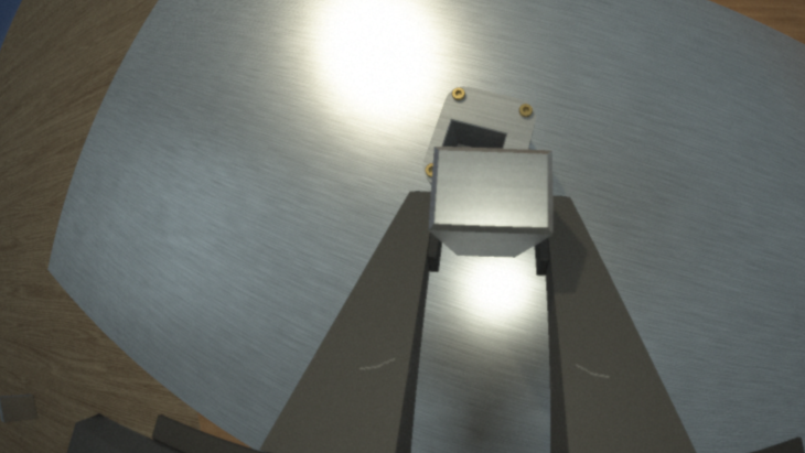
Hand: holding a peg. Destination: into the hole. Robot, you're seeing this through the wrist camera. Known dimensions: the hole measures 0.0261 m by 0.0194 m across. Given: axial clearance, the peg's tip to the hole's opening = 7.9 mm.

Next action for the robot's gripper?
Turn the peg 14.1° clockwise, as seen from its upper end. Shift the peg 6 mm left and 42 mm toward the top of the picture. Then slide it straight in.
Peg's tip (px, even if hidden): (486, 236)
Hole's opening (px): (472, 145)
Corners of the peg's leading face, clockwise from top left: (462, 218), (512, 220), (511, 254), (460, 252)
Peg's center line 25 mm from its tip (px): (487, 229)
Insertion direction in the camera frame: [0.05, 0.27, 0.96]
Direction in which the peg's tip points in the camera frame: [0.02, 0.25, 0.97]
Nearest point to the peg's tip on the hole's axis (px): (471, 139)
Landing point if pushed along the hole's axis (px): (487, 239)
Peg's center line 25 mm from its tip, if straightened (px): (485, 227)
